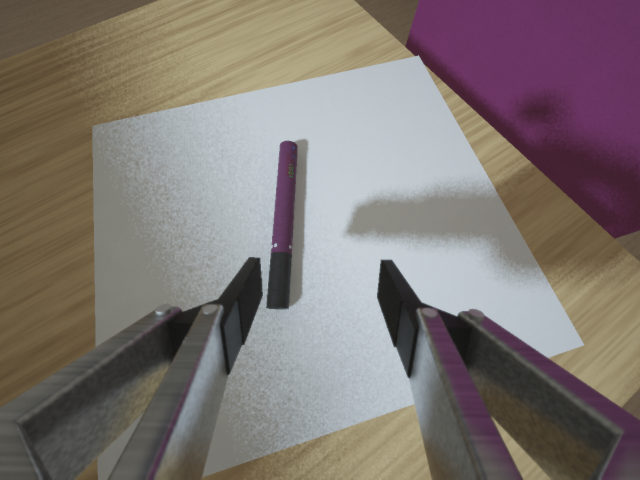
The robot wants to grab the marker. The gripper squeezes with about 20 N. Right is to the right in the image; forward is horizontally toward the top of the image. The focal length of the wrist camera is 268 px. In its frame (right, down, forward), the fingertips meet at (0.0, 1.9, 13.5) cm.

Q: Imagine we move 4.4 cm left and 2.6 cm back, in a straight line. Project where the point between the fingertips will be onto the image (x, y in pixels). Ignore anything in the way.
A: (226, 331)

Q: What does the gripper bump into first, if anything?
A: Nothing

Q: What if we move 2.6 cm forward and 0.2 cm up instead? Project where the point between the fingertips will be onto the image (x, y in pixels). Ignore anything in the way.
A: (320, 228)

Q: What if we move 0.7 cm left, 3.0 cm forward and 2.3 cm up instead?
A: (304, 203)
